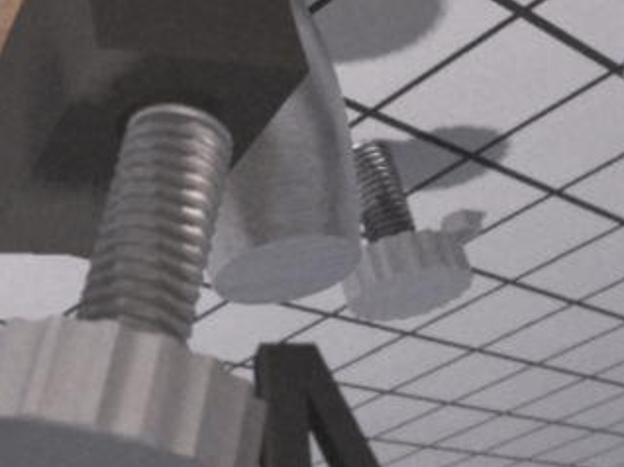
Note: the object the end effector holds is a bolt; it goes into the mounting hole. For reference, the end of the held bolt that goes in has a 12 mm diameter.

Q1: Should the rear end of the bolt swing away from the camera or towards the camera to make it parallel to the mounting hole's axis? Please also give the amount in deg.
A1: Away, 5°
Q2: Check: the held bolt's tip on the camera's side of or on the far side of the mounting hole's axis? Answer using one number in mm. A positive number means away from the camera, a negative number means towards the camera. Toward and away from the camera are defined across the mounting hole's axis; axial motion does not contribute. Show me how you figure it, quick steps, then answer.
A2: Leading end at [180, 133], mounting hole at [169, 121]
Gap along the axis ≈ 5.1 mm
Pushed straight in, it lands at [172, 96]
Its miss has a component of 23.7 px towards the camera
Scale that way ≈ 4.79 px/mm
Offset = 23.7 / 4.79 = 4.9 mm
Final answer: -4.9
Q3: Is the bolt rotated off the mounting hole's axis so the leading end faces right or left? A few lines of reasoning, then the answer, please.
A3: Leading end at [180, 133]
30 mm back along its center line: [117, 389]
If it were straight, that would be at [238, 394]
The difference has a component of 116.3 px left
At about 10.47 px/mm, that's 116.3 / 10.47 = 11.1 mm
Its rear end leans asin(11.1 / 30) = 22° that way, so its leading end points right
Final answer: Right
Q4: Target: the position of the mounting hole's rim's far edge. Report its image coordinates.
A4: [175, 148]
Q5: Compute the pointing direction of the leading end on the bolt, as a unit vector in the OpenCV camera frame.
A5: [0.21, -0.81, 0.55]
